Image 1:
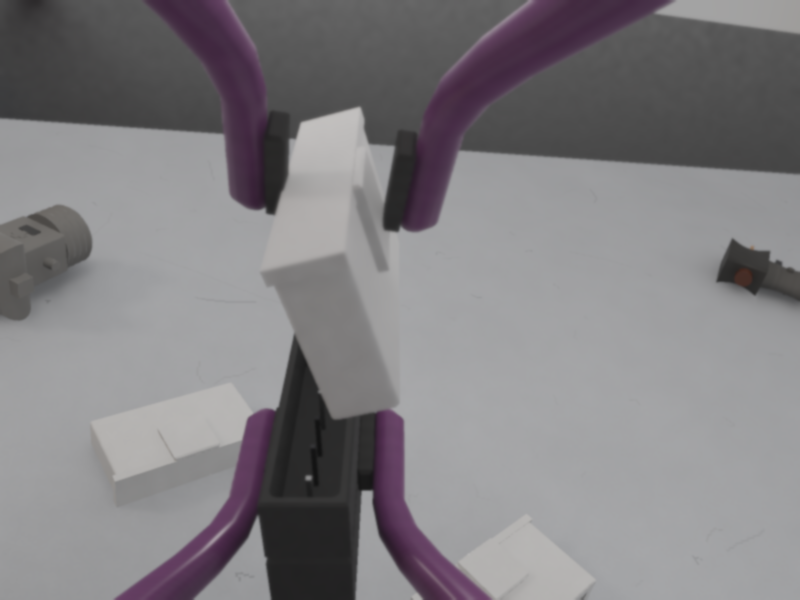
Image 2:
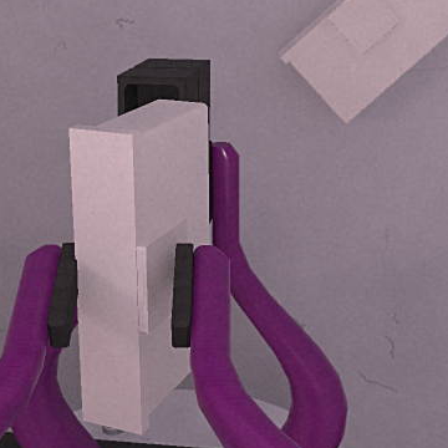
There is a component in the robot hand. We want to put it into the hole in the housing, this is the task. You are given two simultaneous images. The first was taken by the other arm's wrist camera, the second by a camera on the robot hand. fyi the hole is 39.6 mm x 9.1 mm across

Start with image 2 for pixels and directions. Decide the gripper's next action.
Swing the component's rear end 15 degrees to the right and 2 degrees toward the top of the picture, pivoting on its leading end. Shift the component 8.1 mm to the left. Then guide it straight in.
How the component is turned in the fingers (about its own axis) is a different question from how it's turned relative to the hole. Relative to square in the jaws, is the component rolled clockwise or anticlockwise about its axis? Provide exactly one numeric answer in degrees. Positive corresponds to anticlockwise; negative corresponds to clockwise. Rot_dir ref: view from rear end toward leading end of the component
1
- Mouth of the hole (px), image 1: [318, 396]
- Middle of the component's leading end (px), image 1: [370, 317]
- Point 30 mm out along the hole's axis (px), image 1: [304, 214]
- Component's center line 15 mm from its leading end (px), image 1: [337, 227]
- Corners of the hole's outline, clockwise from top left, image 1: [302, 322], [355, 322], [339, 497], [267, 497]
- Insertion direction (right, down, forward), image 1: [0.00, 0.85, 0.53]
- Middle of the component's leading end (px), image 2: [184, 228]
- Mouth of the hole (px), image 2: [152, 202]
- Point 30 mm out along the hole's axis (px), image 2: [101, 265]
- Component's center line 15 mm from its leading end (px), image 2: [135, 264]
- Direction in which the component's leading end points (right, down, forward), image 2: [0.39, -0.21, 0.90]
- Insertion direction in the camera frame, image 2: [0.14, -0.18, 0.97]
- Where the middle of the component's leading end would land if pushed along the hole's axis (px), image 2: [200, 202]
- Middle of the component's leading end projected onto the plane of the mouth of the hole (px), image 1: [372, 394]
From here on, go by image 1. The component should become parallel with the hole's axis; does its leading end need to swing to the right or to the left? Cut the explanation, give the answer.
Left
